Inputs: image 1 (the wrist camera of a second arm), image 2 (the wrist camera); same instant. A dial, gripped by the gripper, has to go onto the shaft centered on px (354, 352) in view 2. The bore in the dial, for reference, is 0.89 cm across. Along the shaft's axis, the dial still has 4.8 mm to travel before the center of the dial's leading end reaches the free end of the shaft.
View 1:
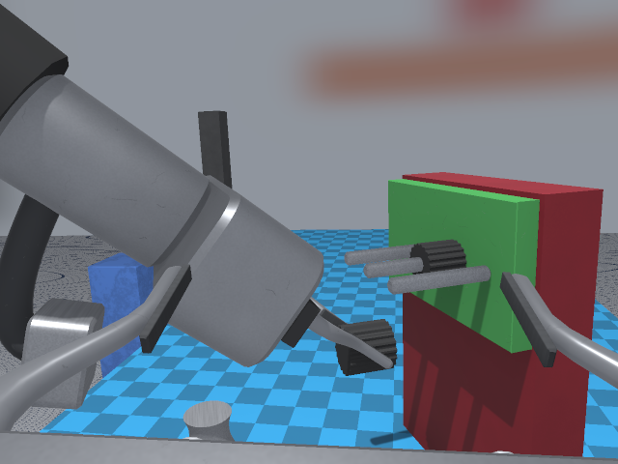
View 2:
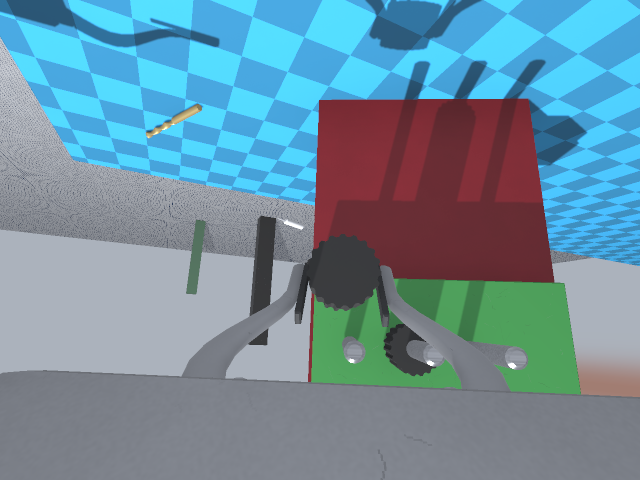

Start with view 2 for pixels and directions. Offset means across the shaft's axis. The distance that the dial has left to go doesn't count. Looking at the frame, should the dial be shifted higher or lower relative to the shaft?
Lower
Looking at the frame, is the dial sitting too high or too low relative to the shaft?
Too high
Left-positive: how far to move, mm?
-5 mm
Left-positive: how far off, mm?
5 mm
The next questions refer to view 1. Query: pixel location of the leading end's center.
(387, 343)
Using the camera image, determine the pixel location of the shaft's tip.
(389, 286)
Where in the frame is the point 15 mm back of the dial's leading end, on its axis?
(359, 347)
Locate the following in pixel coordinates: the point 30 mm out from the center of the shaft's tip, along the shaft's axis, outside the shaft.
(334, 294)
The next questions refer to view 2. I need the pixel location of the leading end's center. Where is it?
(340, 279)
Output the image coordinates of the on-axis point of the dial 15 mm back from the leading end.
(342, 274)
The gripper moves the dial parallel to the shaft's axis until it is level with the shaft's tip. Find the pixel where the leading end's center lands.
(340, 281)
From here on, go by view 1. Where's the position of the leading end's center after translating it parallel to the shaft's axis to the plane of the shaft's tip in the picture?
(395, 341)
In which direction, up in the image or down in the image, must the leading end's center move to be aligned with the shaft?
up
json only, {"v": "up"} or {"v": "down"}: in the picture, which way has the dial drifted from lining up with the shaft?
{"v": "down"}
